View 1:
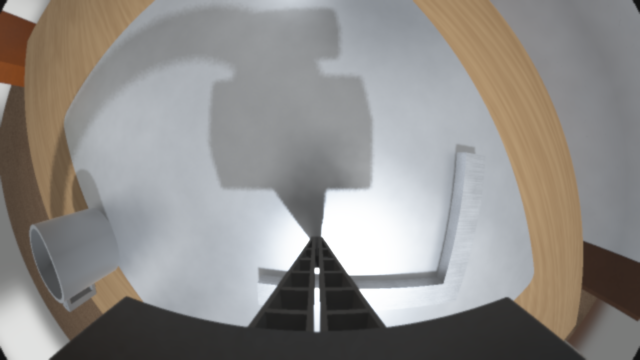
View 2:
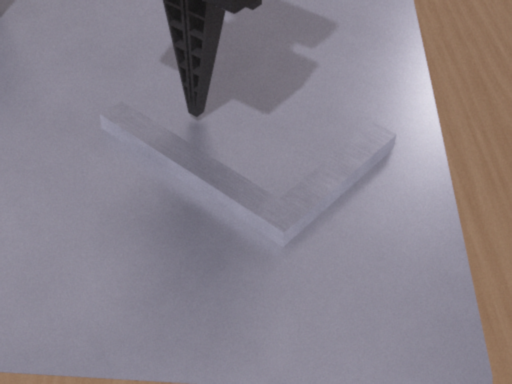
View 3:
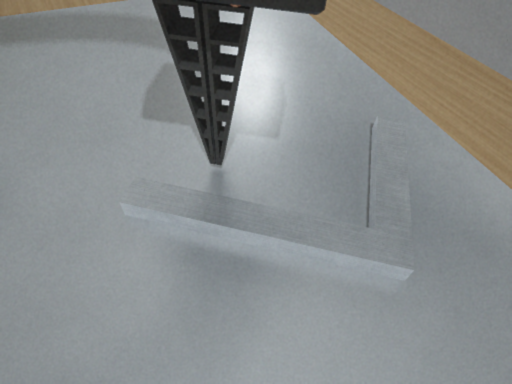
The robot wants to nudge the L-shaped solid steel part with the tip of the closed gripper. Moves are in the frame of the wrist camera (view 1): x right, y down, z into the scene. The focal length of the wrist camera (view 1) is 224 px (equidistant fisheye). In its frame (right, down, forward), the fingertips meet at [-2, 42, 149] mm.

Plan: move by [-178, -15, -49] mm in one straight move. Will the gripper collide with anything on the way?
No
